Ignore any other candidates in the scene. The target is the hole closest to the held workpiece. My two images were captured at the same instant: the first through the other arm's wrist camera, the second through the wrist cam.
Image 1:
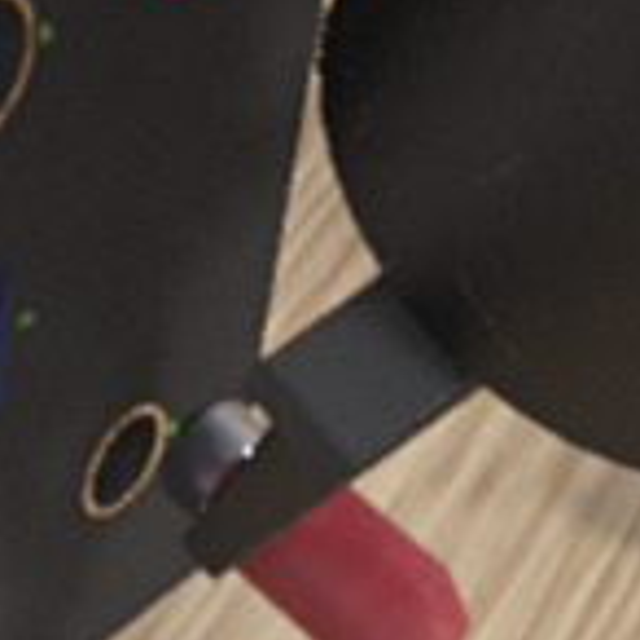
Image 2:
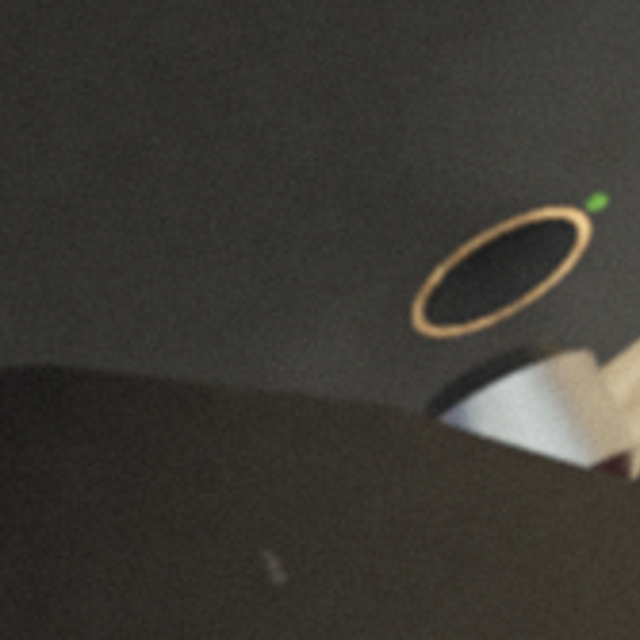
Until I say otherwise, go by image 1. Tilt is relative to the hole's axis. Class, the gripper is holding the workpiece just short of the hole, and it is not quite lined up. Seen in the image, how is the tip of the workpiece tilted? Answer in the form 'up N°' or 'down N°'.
up 9°
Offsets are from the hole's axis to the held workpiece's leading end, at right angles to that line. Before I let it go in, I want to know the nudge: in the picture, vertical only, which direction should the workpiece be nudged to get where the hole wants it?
Down
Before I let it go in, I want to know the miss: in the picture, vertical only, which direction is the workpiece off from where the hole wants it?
Up
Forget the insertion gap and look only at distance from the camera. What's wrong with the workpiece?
Too close to the camera.
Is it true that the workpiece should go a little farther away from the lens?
Yes
